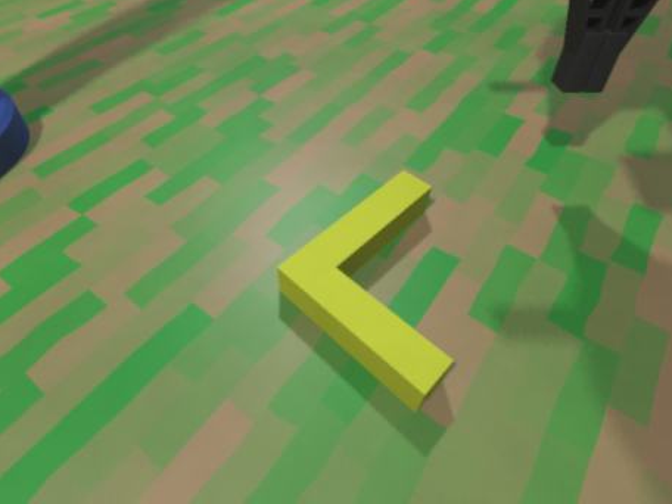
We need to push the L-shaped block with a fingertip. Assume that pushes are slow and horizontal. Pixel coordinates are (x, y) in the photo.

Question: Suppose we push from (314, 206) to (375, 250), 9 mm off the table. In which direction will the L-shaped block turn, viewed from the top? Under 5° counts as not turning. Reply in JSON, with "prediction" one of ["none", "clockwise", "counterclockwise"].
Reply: {"prediction": "clockwise"}
